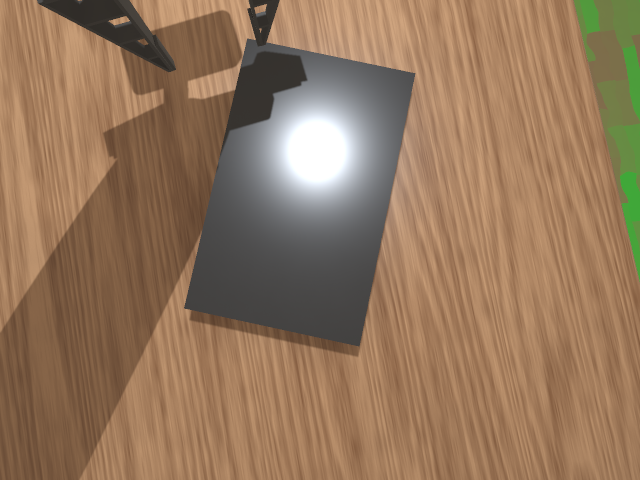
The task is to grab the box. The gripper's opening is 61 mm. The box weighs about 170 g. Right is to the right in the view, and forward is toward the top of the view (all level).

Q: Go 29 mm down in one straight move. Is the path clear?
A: No
